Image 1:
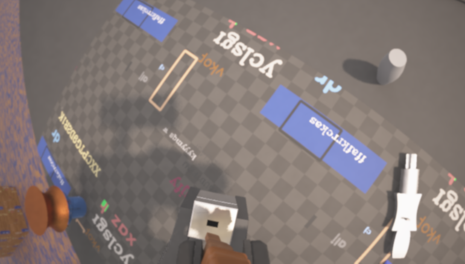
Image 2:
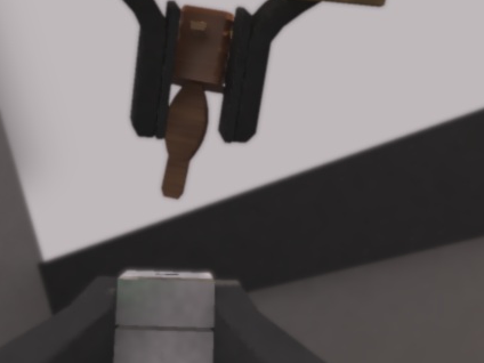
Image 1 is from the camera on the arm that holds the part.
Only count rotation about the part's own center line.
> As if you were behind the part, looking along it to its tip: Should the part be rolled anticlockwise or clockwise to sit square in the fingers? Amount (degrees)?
20° anticlockwise
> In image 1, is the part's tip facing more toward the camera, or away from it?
away
